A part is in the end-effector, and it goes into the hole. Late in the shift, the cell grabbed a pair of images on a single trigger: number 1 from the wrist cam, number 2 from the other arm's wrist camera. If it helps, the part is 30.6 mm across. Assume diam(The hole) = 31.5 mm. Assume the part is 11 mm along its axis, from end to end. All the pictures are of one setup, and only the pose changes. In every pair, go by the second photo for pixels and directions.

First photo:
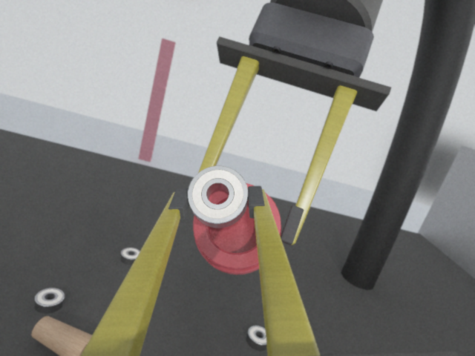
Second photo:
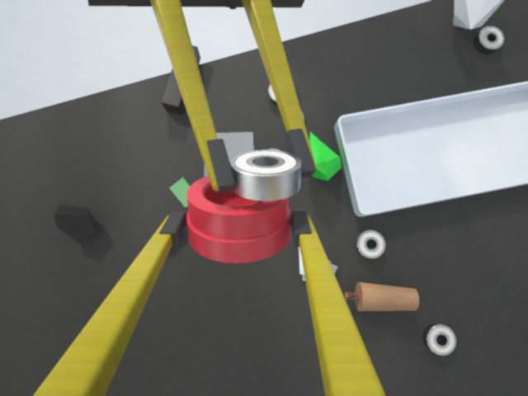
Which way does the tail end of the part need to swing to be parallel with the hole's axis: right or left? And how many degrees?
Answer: 0°
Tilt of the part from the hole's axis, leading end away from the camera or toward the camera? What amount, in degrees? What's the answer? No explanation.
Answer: 0°
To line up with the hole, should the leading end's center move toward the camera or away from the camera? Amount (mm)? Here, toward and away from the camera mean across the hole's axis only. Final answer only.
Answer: away, 7.7 mm
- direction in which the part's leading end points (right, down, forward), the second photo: [0.00, 0.89, 0.45]

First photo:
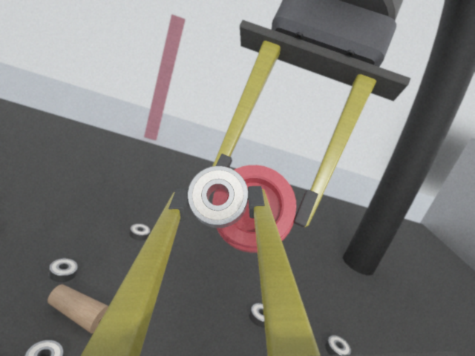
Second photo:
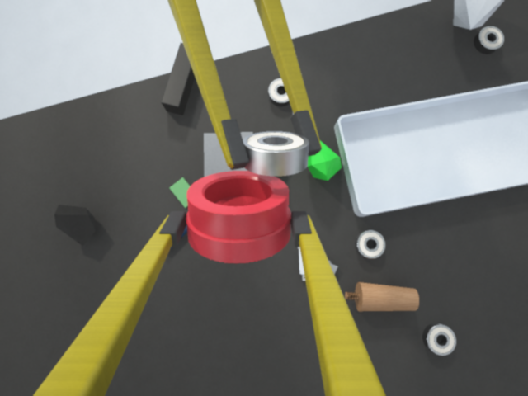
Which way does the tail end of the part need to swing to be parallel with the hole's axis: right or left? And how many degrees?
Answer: 0°
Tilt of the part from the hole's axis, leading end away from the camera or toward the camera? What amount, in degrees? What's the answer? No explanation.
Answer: 0°
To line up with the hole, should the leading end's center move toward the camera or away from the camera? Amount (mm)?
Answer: toward, 7.3 mm
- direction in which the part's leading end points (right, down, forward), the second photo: [0.00, 0.89, 0.45]

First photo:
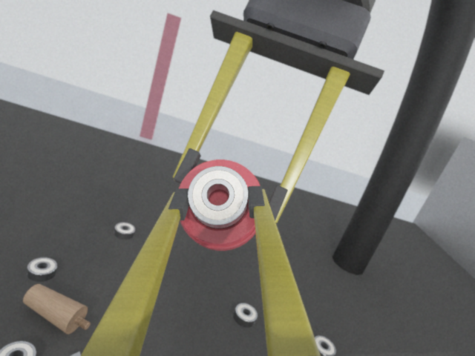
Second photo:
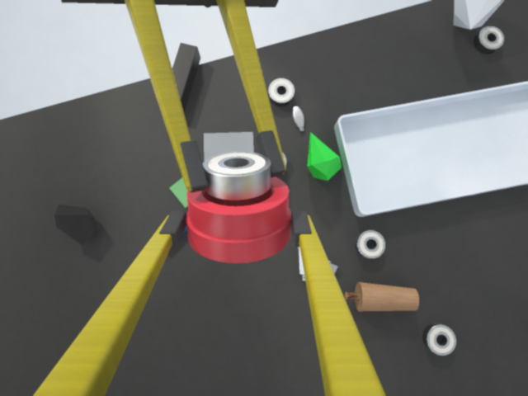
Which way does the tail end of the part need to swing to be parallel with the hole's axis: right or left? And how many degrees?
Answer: right, 1°
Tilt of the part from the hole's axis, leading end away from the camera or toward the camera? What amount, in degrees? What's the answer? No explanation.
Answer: 0°
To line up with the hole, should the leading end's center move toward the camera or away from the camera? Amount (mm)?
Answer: toward, 0.4 mm
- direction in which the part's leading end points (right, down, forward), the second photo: [0.01, 0.89, 0.45]

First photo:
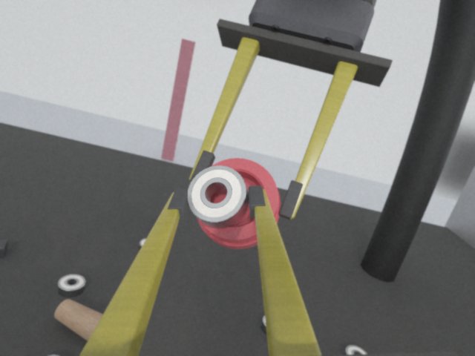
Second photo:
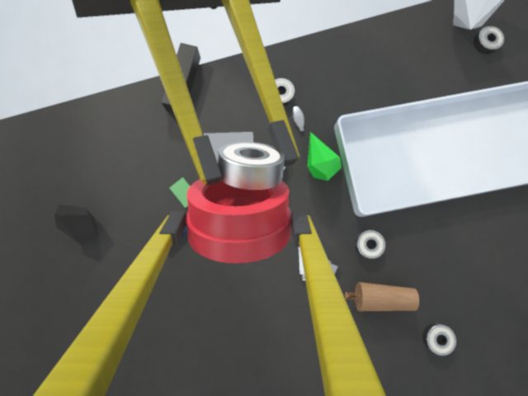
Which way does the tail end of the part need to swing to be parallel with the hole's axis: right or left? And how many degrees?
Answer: left, 6°
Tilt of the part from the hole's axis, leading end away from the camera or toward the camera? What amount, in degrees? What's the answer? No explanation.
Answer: away, 2°
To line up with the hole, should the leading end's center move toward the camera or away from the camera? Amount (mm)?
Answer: toward, 5.1 mm
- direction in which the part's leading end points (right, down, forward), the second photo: [-0.10, 0.88, 0.46]

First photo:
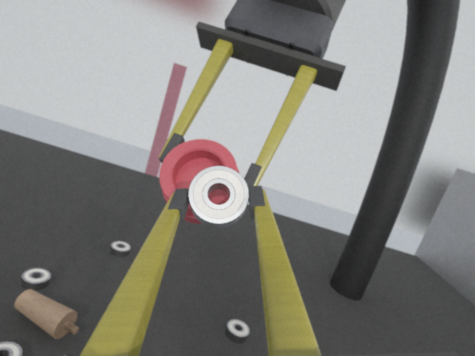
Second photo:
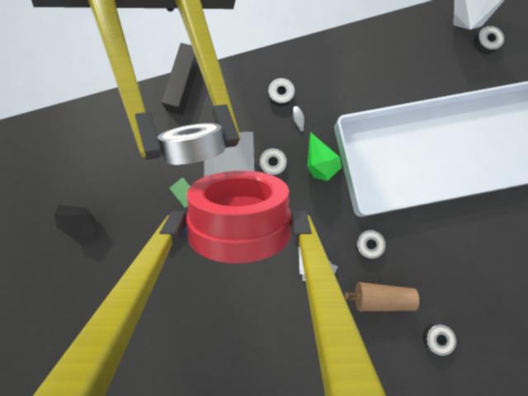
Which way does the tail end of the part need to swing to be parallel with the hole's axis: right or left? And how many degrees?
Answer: right, 7°
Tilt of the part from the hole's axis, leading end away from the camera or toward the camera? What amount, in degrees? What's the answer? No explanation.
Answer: toward, 4°
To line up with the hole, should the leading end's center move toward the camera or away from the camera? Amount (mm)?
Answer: toward, 18.1 mm
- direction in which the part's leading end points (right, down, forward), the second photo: [0.13, 0.91, 0.40]
